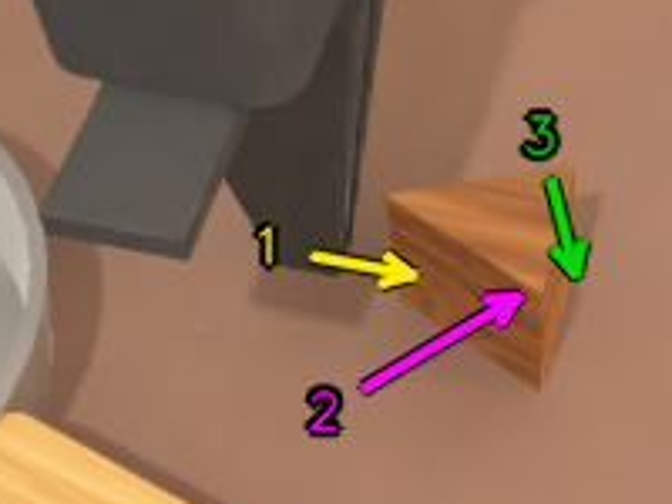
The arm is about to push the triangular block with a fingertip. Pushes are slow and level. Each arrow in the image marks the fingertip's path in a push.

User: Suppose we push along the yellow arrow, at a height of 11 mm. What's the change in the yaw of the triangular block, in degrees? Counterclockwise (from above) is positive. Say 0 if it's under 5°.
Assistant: 0
